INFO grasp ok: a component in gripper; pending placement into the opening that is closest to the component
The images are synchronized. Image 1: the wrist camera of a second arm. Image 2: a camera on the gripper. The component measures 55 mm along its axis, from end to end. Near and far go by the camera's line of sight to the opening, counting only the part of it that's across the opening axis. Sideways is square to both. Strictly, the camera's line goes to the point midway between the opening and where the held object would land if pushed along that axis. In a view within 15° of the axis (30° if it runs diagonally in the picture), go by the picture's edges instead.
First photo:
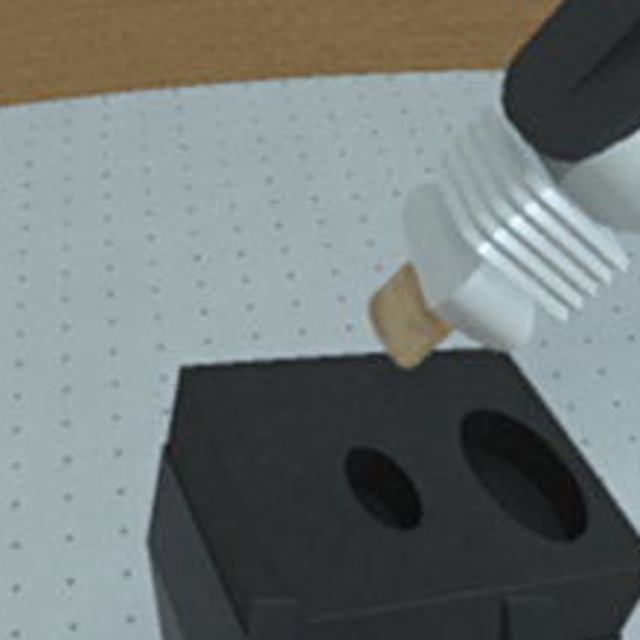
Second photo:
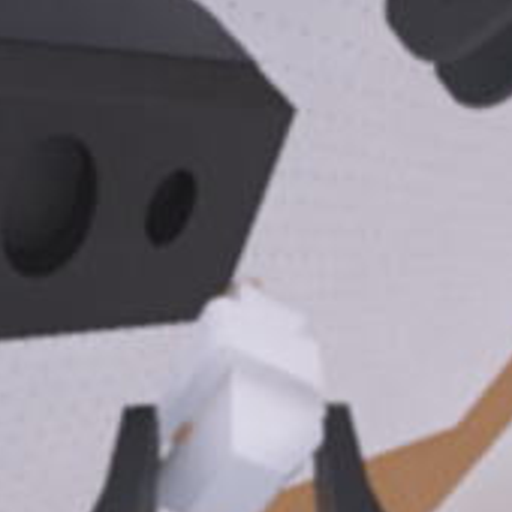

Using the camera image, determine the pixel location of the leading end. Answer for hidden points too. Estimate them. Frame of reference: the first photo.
(389, 332)
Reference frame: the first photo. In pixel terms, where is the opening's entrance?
(383, 487)
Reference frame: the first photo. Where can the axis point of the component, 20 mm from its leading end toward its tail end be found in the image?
(486, 244)
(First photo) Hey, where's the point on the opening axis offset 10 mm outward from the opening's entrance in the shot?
(399, 441)
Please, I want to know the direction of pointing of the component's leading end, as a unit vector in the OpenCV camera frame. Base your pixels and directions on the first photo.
[-0.70, 0.56, 0.44]
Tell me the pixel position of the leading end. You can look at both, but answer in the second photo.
(235, 310)
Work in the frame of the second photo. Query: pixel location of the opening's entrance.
(170, 209)
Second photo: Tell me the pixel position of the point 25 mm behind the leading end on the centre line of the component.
(235, 382)
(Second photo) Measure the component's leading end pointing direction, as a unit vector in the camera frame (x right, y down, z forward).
[-0.01, -0.63, 0.77]
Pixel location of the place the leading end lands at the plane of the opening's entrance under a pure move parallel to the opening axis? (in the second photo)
(180, 230)
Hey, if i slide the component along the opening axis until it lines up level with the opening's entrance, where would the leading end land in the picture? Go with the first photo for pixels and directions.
(347, 465)
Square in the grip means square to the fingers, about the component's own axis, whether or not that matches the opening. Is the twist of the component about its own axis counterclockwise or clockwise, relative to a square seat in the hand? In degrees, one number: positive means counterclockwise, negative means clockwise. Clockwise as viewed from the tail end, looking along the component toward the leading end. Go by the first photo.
-30
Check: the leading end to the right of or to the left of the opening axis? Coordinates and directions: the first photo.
Left
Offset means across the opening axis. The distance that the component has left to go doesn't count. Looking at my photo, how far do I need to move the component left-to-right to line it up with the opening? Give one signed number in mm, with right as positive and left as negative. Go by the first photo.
+6.7 mm
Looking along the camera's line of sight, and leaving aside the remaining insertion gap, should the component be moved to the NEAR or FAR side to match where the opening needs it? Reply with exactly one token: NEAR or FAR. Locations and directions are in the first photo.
NEAR
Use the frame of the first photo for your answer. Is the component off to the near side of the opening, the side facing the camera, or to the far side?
far
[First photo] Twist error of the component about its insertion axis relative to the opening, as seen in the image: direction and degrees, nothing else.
clockwise 14°
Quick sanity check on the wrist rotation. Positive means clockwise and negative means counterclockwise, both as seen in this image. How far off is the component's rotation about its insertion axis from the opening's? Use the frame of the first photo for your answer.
14°
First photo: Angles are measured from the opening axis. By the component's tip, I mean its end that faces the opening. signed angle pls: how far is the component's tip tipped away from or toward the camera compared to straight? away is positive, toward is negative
-13°
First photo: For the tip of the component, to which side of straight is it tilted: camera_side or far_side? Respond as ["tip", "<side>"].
["tip", "camera_side"]
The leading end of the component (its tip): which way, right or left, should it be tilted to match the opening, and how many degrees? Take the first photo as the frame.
Right, 27°
